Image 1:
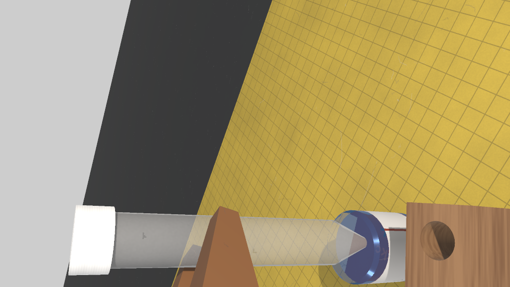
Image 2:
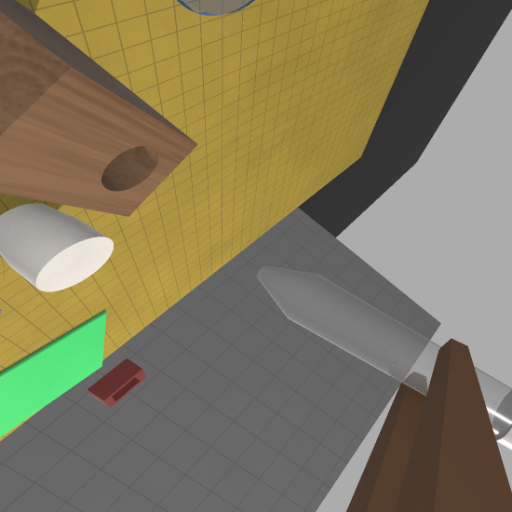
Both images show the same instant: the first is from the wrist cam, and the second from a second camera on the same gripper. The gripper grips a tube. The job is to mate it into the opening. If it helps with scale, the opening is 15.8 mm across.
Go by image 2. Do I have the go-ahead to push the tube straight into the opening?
Not yet. Swing the tube's back end 8° toward the bottom of the picture and 2° away from the viewer, pivoting on its tip. Move the tube 0.7 mm toward the top of the picture and 0.7 mm away from the viewer. Then push it straight in.

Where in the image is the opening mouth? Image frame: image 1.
[436, 240]

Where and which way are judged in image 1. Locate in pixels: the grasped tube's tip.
[363, 242]

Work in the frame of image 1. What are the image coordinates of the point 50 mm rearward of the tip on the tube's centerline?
[231, 241]

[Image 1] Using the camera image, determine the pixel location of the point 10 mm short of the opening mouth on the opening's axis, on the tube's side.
[421, 240]

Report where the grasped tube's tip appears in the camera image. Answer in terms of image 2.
[260, 271]

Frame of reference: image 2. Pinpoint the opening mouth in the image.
[131, 169]

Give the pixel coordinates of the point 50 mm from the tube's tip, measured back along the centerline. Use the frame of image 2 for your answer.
[411, 358]

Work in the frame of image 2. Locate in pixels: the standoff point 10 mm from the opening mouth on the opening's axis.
[163, 193]

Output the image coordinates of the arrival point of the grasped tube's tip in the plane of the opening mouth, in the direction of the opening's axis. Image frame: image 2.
[128, 169]

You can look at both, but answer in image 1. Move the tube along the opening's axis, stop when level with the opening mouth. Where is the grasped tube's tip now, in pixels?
[438, 242]

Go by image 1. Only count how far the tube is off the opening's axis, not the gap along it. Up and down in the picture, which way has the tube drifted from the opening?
Down

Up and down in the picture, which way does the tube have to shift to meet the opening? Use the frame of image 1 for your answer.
Up

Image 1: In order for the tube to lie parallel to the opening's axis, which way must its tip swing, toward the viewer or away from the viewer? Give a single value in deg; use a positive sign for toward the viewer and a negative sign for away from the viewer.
-8

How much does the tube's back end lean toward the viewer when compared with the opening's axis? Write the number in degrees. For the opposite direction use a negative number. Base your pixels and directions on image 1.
-8
